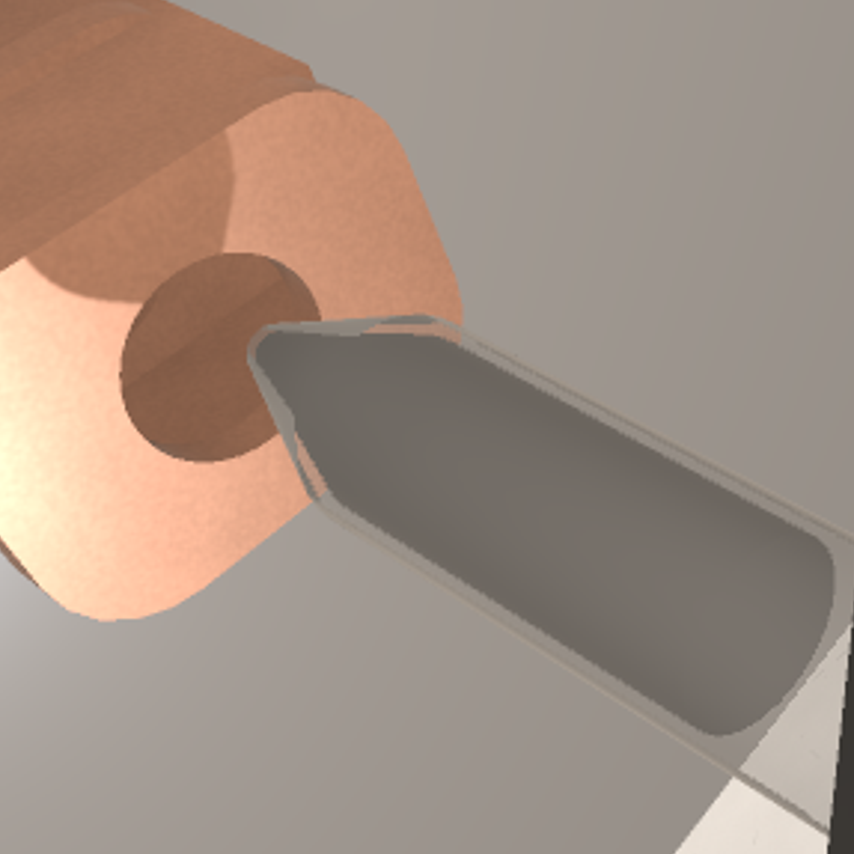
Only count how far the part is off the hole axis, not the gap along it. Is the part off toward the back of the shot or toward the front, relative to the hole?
Toward the front
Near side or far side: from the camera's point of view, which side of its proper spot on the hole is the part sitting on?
Near side
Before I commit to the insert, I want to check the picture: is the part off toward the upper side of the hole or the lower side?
It's off toward the upper side in the picture.
